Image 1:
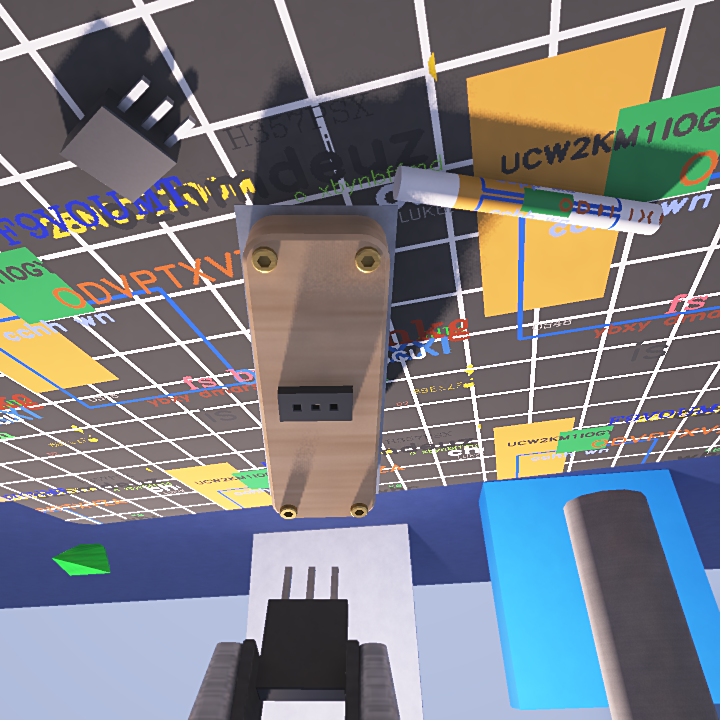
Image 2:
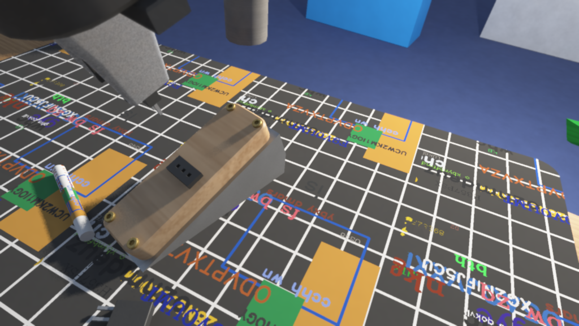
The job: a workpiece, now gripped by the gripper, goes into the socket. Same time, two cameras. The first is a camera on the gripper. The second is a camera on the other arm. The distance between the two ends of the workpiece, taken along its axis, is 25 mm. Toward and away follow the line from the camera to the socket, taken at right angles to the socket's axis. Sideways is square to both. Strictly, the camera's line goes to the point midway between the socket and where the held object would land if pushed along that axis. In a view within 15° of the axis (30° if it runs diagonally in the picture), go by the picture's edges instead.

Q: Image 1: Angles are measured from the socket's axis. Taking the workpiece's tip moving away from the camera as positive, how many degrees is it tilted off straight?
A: -2°
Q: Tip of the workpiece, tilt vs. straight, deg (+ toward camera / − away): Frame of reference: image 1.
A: 2°
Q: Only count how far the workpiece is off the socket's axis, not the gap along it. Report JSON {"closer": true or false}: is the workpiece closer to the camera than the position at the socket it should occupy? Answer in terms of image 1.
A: {"closer": false}
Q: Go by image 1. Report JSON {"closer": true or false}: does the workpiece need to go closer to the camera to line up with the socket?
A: {"closer": true}
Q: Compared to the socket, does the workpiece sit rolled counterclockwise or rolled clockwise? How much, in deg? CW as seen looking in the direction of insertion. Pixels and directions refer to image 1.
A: 1 degree counterclockwise
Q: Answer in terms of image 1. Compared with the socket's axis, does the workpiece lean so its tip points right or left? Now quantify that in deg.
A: 3 degrees right
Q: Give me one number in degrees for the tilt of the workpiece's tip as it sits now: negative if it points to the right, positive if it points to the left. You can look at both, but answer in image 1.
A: -3°
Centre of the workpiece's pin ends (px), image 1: [312, 568]
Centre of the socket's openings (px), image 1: [315, 407]
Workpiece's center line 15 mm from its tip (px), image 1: [306, 639]
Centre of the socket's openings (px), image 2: [183, 170]
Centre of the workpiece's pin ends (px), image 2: [154, 108]
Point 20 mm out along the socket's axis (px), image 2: [166, 149]
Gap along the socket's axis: 44.0 mm
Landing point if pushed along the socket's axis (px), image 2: [193, 160]
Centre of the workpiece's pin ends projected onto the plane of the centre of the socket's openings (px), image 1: [316, 427]
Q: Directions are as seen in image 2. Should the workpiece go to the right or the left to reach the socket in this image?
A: The left
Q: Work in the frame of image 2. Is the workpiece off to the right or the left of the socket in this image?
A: The right
